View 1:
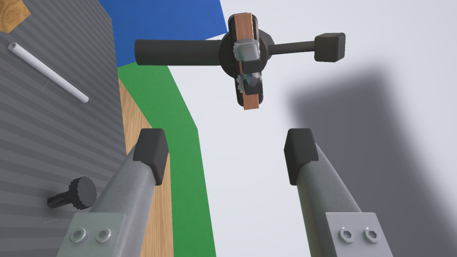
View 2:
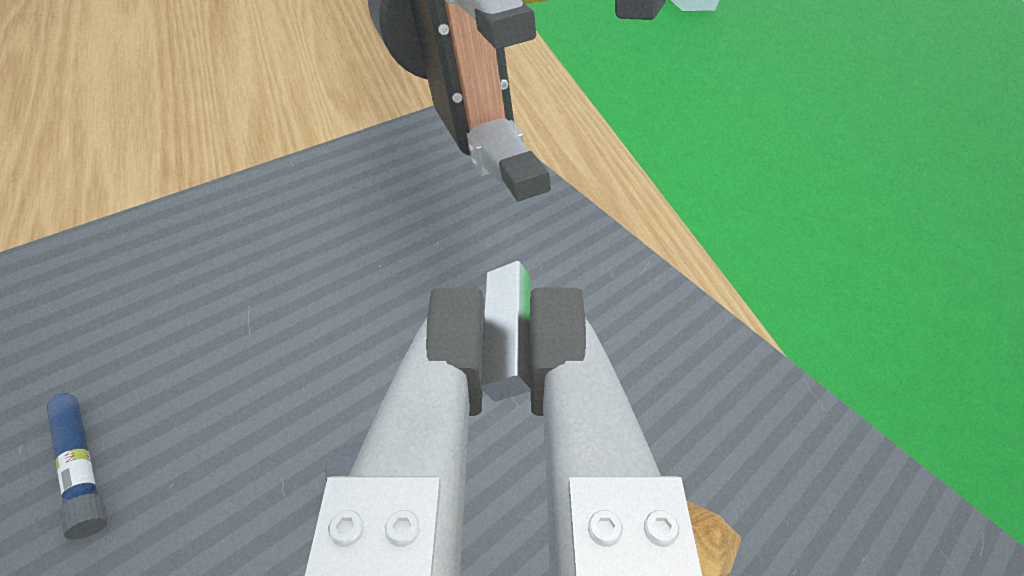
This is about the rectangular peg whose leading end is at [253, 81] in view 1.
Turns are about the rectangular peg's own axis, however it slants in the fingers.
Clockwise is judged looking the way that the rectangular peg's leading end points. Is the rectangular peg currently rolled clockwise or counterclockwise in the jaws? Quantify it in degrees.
29 degrees counterclockwise

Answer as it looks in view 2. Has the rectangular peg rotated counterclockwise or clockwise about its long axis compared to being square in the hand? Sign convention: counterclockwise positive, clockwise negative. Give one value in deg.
29
